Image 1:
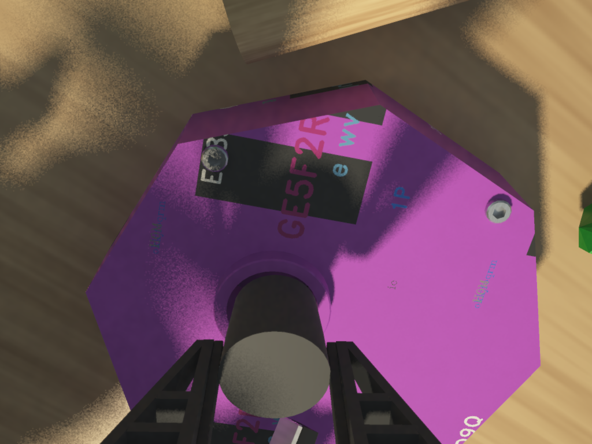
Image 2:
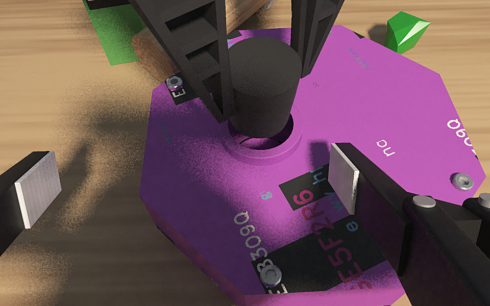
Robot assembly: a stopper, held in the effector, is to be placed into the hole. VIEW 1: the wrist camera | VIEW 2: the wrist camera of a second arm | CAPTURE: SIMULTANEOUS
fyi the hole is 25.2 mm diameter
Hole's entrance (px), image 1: [272, 311]
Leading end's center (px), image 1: [275, 310]
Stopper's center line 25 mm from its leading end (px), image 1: [274, 372]
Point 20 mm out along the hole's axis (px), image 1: [271, 355]
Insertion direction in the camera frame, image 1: [-0.02, -0.41, 0.91]
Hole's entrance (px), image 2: [260, 123]
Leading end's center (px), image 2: [258, 113]
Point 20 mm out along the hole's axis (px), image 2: [260, 86]
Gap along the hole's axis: 3 mm
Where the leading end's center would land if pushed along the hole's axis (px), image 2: [258, 118]
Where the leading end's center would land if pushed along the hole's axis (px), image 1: [275, 304]
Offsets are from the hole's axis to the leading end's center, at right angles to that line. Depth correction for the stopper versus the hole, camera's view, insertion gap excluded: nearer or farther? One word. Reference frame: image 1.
farther
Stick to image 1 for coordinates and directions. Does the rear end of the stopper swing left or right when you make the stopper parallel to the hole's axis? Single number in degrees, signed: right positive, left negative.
0
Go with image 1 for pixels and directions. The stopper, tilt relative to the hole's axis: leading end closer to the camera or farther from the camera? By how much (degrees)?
Closer, 4°
